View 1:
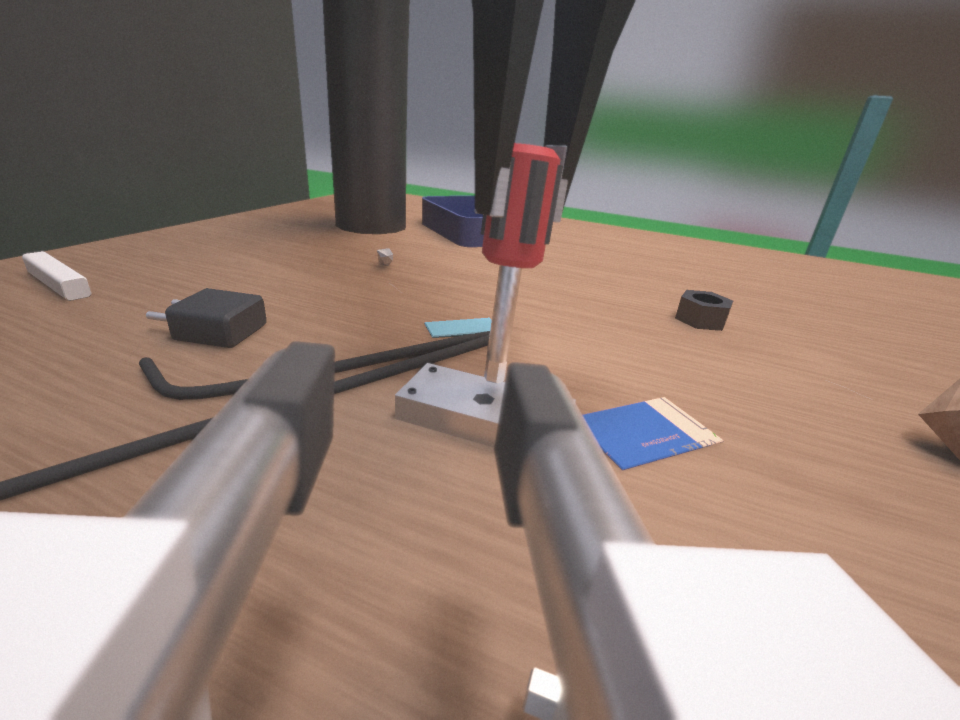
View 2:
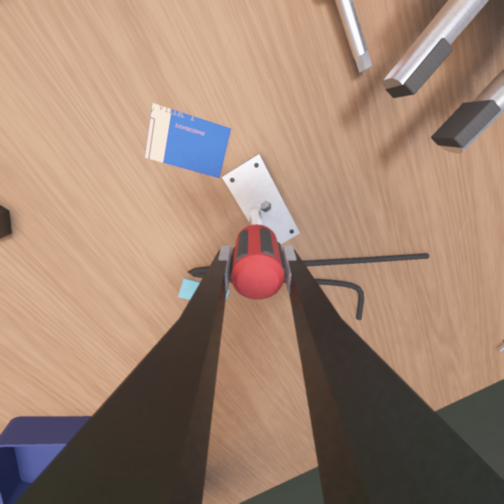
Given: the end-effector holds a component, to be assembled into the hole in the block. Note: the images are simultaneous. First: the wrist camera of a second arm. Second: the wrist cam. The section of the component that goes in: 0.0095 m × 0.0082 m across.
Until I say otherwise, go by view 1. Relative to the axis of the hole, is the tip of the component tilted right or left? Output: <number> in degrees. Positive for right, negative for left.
-3

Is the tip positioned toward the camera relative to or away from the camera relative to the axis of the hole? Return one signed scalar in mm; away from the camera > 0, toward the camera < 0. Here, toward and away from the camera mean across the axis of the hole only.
9.6

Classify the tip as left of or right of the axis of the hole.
Right

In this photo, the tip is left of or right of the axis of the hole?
Right

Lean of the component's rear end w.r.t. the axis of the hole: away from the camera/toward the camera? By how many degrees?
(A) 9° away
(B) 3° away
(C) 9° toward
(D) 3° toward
A

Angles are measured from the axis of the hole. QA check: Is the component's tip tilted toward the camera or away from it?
The tip is tilted 9° toward the camera.
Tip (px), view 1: (493, 379)
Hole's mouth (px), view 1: (483, 399)
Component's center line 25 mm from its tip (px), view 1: (501, 326)
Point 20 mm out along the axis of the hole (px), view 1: (487, 358)
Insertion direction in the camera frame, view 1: [-0.07, 0.88, 0.47]
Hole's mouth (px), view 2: (265, 206)
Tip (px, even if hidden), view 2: (255, 213)
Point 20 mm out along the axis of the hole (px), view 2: (271, 212)
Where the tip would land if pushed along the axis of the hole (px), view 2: (254, 212)
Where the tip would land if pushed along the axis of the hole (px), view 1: (492, 388)

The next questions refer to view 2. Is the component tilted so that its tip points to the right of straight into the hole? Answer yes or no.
yes

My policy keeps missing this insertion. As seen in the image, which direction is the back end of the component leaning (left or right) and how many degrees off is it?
Left, 8 degrees

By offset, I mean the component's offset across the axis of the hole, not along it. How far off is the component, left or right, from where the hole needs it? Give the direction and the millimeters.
9.3 mm left
